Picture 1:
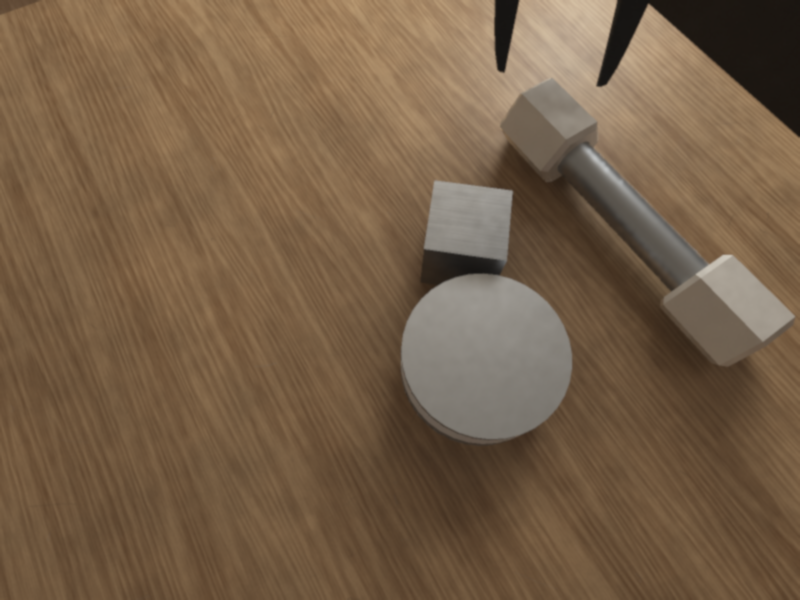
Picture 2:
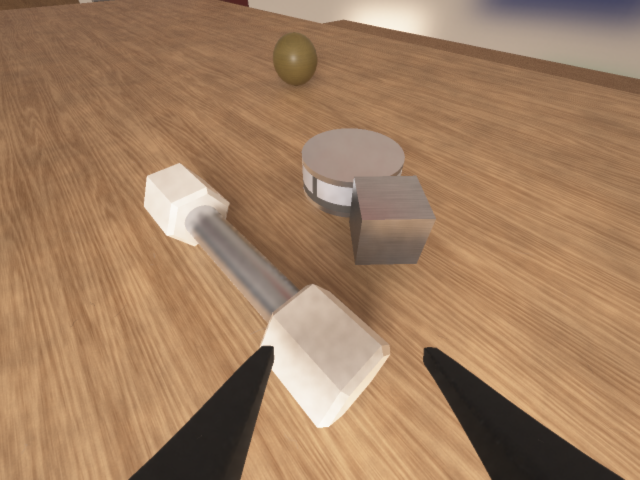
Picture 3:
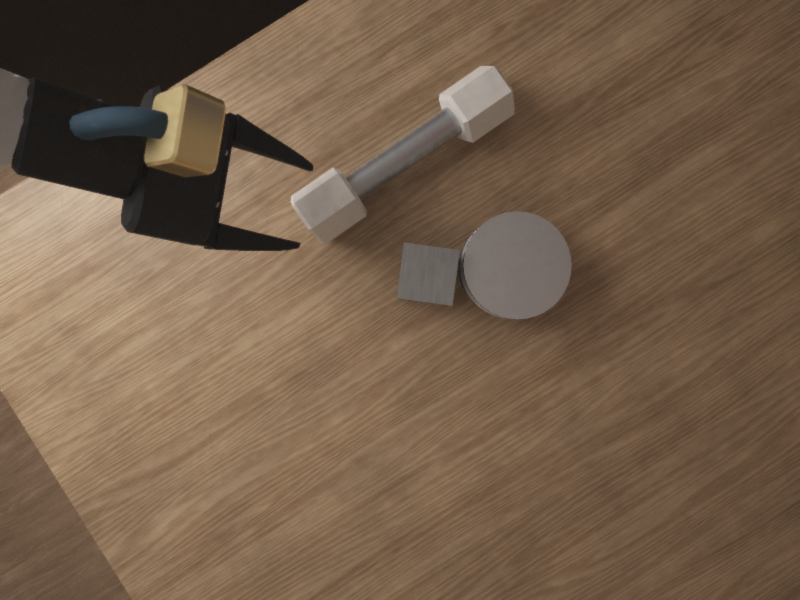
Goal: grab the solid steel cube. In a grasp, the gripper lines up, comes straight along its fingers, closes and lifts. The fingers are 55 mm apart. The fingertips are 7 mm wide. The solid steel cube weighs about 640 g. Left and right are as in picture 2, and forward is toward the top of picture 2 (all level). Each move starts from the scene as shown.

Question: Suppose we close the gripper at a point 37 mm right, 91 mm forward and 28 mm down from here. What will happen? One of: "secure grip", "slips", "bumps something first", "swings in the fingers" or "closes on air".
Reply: secure grip

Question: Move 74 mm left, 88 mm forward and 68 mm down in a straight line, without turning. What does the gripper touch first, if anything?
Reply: The dumbbell

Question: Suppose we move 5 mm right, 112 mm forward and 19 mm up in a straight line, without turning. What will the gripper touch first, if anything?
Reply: Nothing

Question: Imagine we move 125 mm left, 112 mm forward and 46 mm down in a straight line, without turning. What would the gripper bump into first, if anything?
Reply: The dumbbell

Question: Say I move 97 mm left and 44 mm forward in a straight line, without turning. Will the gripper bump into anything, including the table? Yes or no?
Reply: No
